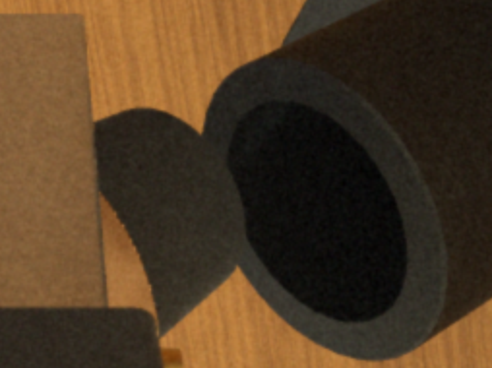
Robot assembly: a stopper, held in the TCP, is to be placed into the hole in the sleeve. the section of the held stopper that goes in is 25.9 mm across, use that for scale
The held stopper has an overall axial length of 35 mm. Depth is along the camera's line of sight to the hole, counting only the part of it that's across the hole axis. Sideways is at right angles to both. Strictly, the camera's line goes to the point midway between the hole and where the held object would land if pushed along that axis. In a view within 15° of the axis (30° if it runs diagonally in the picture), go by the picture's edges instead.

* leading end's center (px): (165, 199)
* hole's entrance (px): (312, 211)
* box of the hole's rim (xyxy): [227, 100, 406, 322]
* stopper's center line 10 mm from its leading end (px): (109, 233)
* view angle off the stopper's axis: 48°
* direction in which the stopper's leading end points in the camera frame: [0.70, -0.28, 0.65]
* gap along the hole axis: 7.8 mm
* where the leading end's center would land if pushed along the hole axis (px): (214, 174)
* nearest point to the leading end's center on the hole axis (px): (262, 239)

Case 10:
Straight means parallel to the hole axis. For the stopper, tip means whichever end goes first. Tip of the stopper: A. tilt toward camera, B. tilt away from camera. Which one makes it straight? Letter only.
A

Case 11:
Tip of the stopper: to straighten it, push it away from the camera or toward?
Toward

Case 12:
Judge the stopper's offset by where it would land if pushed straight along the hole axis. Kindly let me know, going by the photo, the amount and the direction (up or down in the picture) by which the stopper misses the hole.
Up, 8.8 mm

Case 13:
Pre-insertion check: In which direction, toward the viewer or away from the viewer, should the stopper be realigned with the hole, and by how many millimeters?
Toward the viewer, 12.7 mm

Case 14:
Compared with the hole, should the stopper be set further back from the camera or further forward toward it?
Further forward
